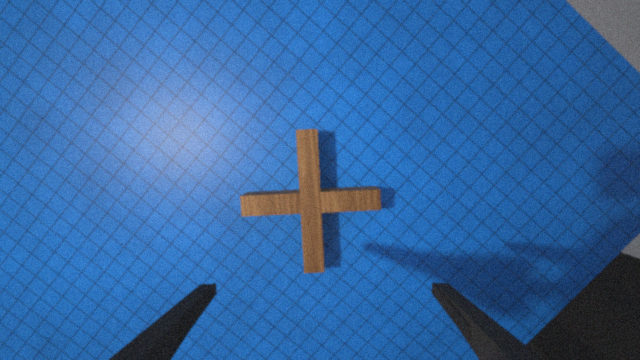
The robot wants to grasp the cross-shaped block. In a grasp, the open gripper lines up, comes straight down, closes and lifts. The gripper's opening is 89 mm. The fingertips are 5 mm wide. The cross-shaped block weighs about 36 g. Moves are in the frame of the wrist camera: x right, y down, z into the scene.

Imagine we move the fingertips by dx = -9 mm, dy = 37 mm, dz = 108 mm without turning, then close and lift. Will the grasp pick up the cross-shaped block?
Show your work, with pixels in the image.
Open fingertips: (254, 283) and (366, 282)
Their height above the table: 9 mm
Way in: clear.
Between the pads: nothing. They close 10 mm to the side of it.
Answer: No.

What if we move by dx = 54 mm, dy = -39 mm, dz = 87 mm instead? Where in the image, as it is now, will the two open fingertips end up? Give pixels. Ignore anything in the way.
(335, 188) and (459, 188)

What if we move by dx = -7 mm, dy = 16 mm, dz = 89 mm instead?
(250, 264) and (373, 263)
